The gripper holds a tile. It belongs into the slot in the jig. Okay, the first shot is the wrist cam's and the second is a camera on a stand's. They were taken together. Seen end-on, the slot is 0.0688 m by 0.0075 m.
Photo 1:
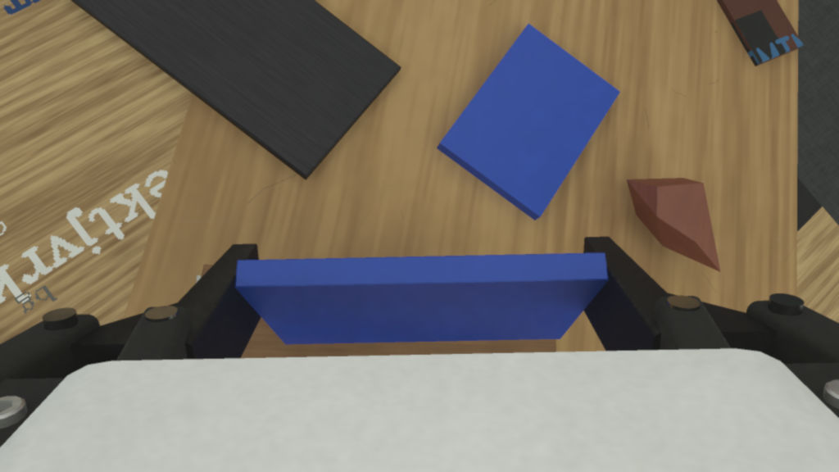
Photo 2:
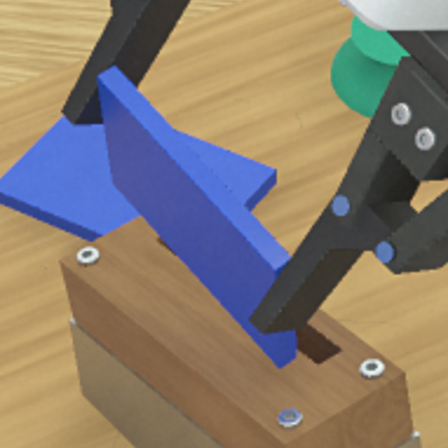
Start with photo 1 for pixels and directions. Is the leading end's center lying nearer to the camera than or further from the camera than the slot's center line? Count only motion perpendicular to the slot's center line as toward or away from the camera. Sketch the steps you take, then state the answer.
Photo 1: leading end at (422, 331), slot at (403, 377)
Photo 2: leading end at (202, 269), slot at (246, 293)
Let g be the gap along the axis, d the offset away from photo 1's camera, and s the offset downward in photo 1
s ≈ -10.2 mm
In photo 1 it looks 5.9 mm out along the axis: 0.33 g + 0.94 d + 0.08 s = 5.9
In photo 2 it looks 7.6 mm out along the axis: 0.78 g + 0.46 d + 0.42 s = 7.6
Solving: g = 13.9 mm, d = 2.3 mm
Final answer: Further

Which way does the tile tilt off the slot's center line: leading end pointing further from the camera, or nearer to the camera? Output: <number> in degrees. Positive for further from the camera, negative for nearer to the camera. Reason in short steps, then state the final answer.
Leading end at (422, 331)
30 mm back along its center line: (421, 295)
If it were straight, that would be at (474, 315)
The difference has a component of 42.6 px nearer to the camera
At about 4.52 px/mm, that's 42.6 / 4.52 = 9.4 mm
Its rear end leans asin(9.4 / 30) = 18° that way, so its leading end points further from the camera
Final answer: +18

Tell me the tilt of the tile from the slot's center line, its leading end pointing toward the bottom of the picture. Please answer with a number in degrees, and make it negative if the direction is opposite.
+12

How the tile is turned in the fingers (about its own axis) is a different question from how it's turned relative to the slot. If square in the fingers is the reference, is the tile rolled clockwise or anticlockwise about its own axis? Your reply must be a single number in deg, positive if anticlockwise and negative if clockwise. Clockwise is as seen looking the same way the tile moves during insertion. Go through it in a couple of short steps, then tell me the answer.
Across its leading end, its midline runs from (286, 334) to (559, 328)
Square in the fingers, that would run from (286, 334) to (559, 328)
So it's rolled about 0°
Final answer: 0

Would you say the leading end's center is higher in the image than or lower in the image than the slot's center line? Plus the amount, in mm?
10.2 mm higher
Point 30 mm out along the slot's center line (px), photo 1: (448, 371)
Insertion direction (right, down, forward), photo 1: [-0.34, 0.24, 0.91]
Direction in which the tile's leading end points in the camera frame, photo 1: [0.01, 0.38, 0.93]
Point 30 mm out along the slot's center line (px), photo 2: (227, 196)
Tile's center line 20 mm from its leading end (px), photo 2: (198, 226)
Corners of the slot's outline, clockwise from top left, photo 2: (155, 239), (179, 226), (342, 349), (317, 364)
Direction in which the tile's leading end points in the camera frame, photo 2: [-0.01, 0.48, 0.88]
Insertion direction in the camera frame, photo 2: [0.12, 0.75, 0.65]
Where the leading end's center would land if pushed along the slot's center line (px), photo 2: (211, 312)
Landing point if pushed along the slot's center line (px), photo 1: (404, 337)

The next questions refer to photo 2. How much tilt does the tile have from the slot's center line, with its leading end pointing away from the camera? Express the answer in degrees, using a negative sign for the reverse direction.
+22
